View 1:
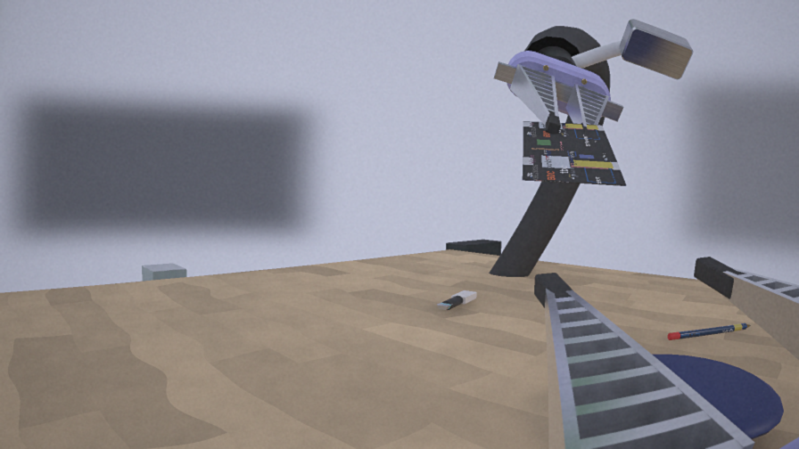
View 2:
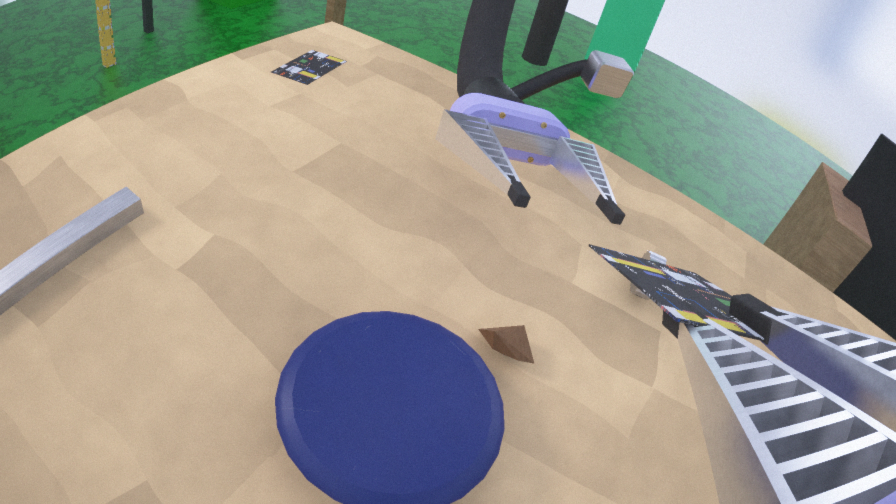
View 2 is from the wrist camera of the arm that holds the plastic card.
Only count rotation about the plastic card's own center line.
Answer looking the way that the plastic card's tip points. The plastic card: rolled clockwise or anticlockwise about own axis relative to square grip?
Clockwise

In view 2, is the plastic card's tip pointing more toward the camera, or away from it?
Away

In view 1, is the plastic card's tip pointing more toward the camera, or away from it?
Toward
